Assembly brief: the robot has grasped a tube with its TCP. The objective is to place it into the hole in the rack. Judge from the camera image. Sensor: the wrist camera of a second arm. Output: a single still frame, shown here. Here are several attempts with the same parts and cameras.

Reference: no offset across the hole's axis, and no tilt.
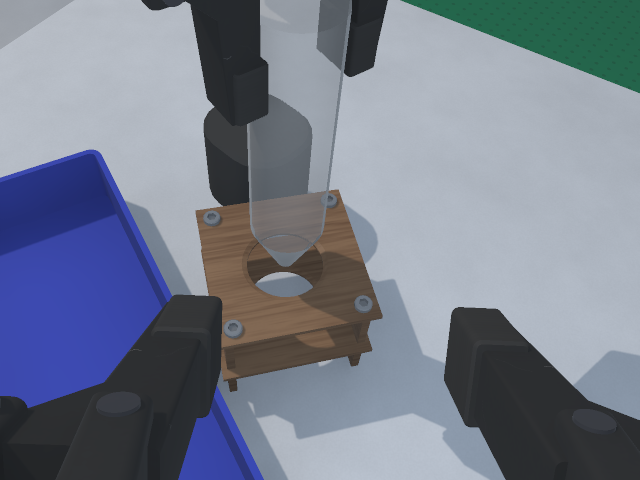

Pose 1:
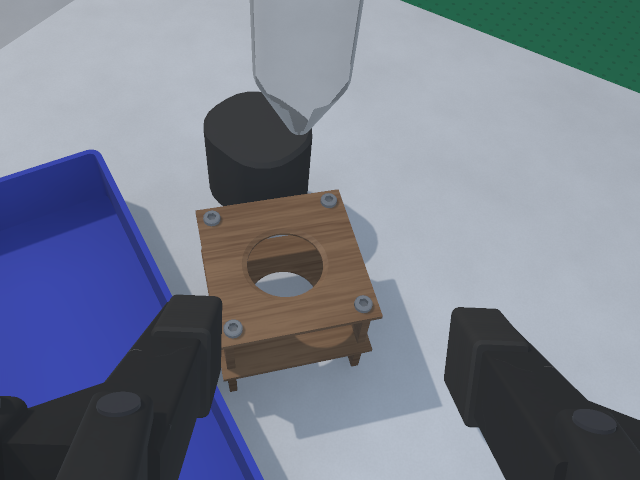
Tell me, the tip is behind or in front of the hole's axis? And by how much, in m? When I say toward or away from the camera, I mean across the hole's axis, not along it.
Behind, 0.0016 m

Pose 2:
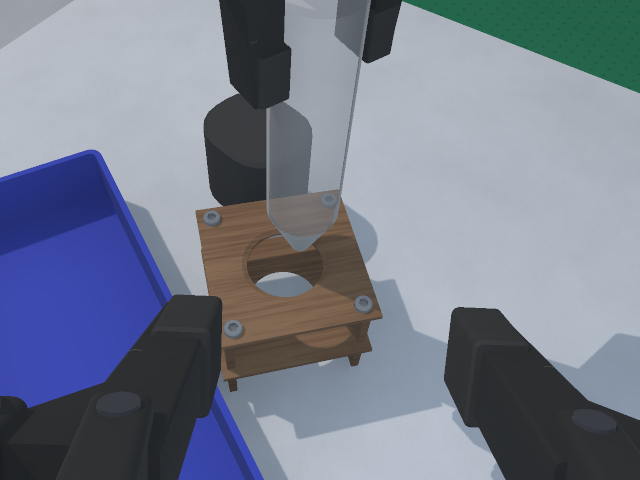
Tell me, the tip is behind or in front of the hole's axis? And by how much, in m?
Behind, 0.0075 m

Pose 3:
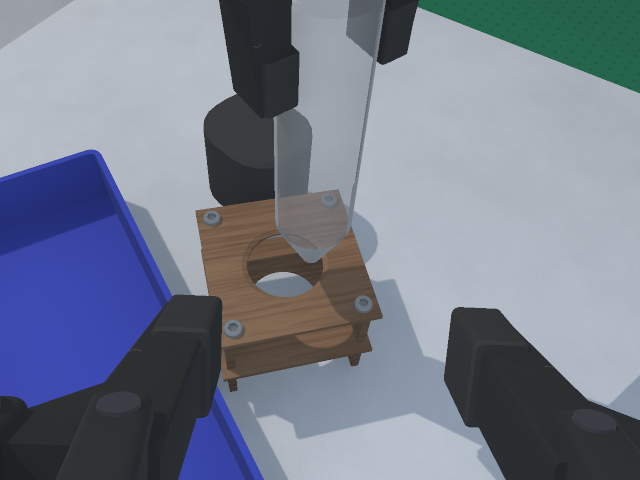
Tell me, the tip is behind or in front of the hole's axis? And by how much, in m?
In front, 0.0026 m

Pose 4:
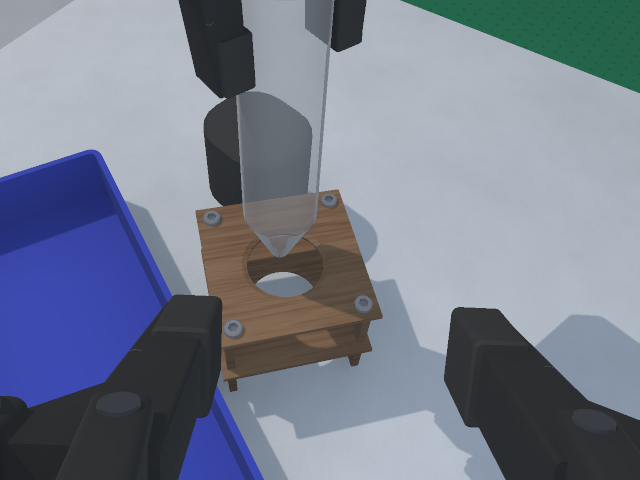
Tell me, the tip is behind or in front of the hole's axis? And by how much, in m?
Behind, 0.0024 m

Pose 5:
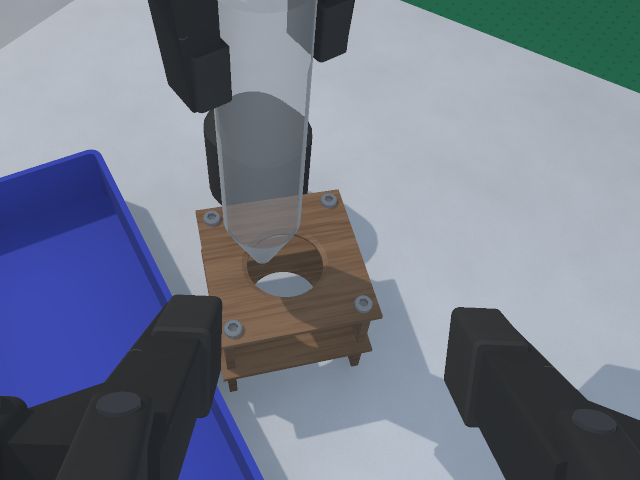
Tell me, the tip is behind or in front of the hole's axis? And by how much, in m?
In front, 0.0034 m

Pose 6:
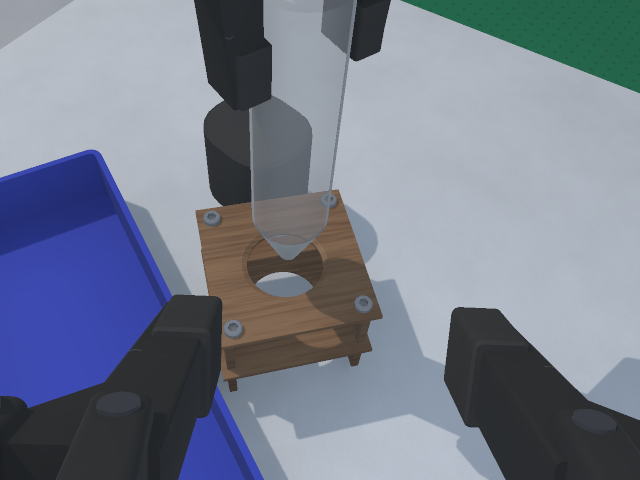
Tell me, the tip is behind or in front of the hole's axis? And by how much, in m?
In front, 0.0010 m

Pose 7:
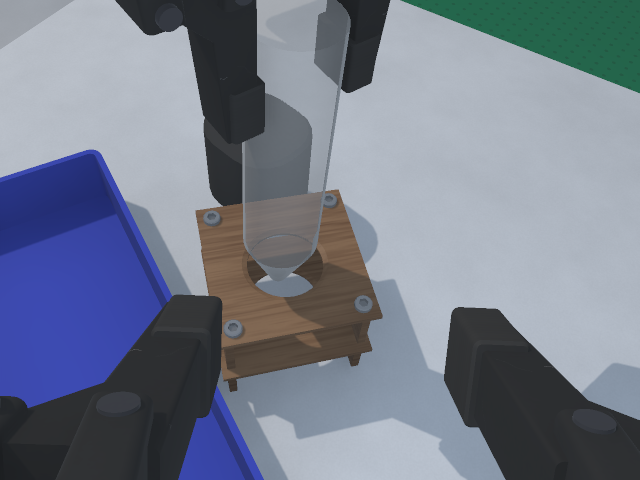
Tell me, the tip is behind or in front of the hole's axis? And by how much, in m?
In front, 0.0051 m
